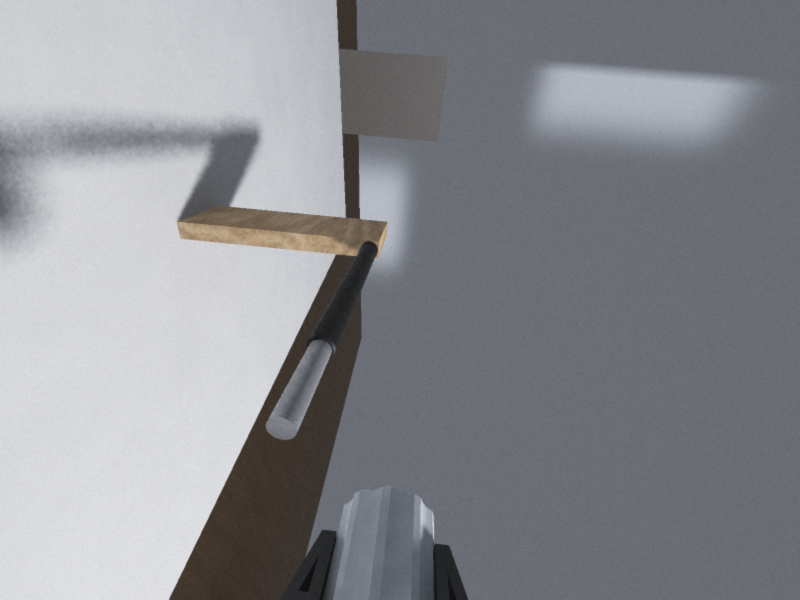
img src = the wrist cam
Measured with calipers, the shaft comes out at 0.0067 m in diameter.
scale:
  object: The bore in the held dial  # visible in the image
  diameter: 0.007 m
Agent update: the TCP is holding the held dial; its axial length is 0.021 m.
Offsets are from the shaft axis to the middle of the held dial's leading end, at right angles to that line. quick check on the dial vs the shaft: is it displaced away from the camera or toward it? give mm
away from the camera, 18.8 mm

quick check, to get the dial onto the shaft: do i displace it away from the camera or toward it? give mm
toward the camera, 18.8 mm

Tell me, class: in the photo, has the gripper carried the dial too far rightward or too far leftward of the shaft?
It has carried it too far rightward.

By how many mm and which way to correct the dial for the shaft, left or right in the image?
28.0 mm left

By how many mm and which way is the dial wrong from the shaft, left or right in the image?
28.0 mm right
